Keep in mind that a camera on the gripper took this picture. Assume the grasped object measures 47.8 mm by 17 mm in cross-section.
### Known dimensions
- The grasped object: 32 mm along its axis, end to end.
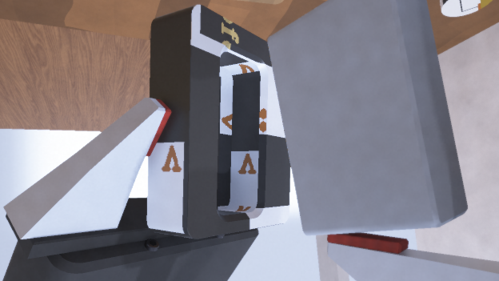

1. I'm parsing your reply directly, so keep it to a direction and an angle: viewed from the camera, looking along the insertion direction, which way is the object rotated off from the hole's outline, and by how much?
counterclockwise 6°

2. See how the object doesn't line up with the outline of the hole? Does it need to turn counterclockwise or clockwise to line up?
clockwise

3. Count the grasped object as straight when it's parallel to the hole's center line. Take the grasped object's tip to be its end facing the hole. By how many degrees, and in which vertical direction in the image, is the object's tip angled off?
12° down

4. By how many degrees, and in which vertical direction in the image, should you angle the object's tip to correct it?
12° up

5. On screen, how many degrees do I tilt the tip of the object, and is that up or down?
12°, up

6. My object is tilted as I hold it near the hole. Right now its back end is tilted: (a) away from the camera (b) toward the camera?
b

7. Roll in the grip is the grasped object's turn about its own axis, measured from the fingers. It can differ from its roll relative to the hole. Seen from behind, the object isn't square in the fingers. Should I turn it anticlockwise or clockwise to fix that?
clockwise

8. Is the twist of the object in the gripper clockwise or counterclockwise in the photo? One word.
counterclockwise

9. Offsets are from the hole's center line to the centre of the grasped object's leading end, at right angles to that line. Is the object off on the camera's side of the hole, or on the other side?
the camera's side

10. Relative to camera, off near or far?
Near

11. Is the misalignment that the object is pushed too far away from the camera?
No

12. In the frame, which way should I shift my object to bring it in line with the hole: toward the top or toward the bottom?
top
